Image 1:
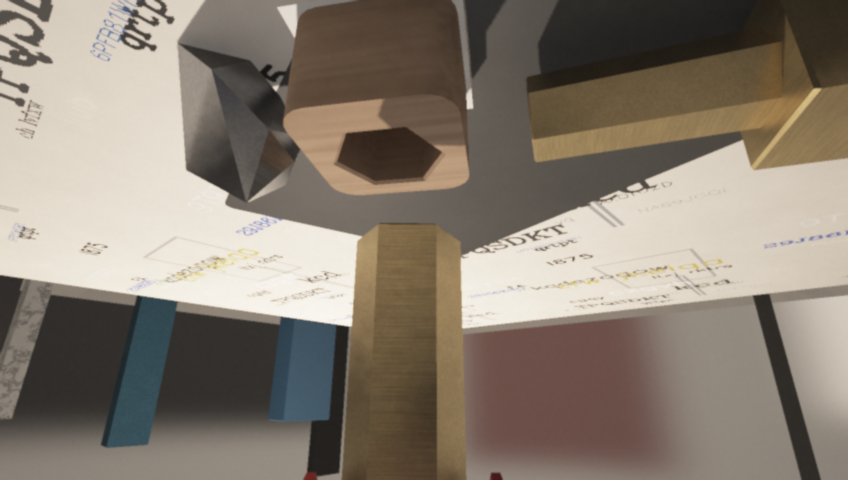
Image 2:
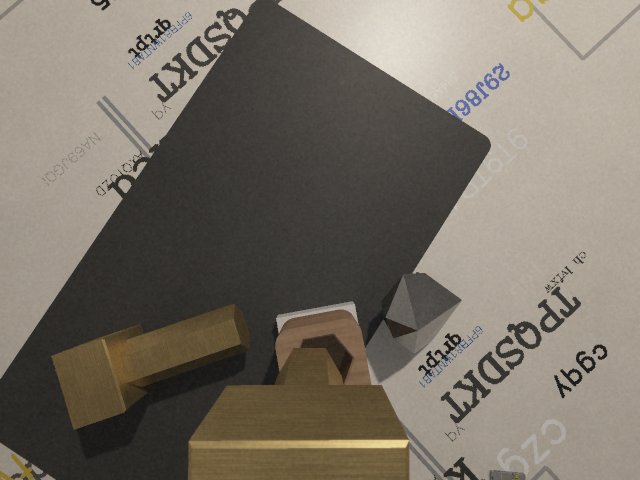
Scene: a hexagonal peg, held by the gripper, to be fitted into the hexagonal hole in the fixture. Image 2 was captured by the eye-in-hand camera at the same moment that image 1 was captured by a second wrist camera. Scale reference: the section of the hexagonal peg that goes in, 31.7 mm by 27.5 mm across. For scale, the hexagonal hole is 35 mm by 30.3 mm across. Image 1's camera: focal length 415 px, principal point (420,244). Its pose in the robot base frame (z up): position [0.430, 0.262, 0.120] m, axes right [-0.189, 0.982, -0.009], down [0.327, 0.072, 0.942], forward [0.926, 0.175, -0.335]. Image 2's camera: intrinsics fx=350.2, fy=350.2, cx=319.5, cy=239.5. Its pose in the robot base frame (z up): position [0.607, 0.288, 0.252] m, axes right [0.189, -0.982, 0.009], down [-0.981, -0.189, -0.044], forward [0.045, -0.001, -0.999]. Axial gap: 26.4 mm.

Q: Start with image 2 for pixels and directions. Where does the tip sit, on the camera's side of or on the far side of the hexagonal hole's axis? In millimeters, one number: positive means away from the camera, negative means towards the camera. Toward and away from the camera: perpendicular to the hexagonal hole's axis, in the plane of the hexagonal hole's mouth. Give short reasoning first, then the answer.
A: Image 2: tip at (309,375), hexagonal hole at (322,364)
Image 1: tip at (408,239), hexagonal hole at (388,159)
Let g be the gap along the axis, d the offset away from image 2's camera, and s the offset to the right in image 2
s ≈ -7.0 mm
In image 2 it looks 4.8 mm out along the axis: 0.29 g + 0.95 d + 0.05 s = 4.8
In image 1 it looks 23.7 mm out along the axis: 0.86 g - 0.51 d + 0.05 s = 23.7
Solving: g = 26.4 mm, d = -2.6 mm
=> -2.6
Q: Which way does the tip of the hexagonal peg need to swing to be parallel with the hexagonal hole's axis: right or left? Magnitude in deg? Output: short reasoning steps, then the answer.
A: Tip at (309,375)
50 mm back along its center line: (306,424)
If it were straight, that would be at (306,424)
The difference has a component of 0.0 px left
At about 2.84 px/mm, that's 0.0 / 2.84 = 0.0 mm
Its tail end leans asin(0.0 / 50) = 0° that way
=> 0 degrees
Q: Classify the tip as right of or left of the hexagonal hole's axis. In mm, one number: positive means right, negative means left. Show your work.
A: Tip at (309,375), hexagonal hole at (322,364)
Gap along the axis ≈ 26.4 mm
Pushed straight in, it lands at (310,359)
Its miss has a component of 12.3 px left
Scale that way ≈ 1.75 px/mm
Offset = 12.3 / 1.75 = 7.0 mm
=> -7.0
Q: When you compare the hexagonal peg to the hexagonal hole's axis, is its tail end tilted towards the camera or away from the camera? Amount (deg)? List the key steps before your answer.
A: Tip at (309,375)
50 mm back along its center line: (306,424)
If it were straight, that would be at (306,424)
The difference has a component of 0.0 px towards the camera
At about 2.9 px/mm, that's 0.0 / 2.9 = 0.0 mm
Its tail end leans asin(0.0 / 50) = 0° that way
=> 0 degrees
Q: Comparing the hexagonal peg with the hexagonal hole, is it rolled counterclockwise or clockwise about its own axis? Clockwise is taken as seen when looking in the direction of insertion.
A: clockwise
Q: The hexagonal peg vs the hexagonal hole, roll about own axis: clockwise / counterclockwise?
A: clockwise
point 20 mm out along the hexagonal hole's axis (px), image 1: (386,216)
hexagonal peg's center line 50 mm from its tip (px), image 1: (405,415)
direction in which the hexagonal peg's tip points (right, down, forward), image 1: [0.01, -0.94, 0.33]
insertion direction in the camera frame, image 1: [0.01, -0.94, 0.33]
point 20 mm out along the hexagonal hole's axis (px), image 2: (323,376)
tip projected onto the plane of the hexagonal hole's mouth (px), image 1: (410,164)
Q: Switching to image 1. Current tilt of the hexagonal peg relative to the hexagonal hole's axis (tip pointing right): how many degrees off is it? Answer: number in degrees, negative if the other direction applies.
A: 0
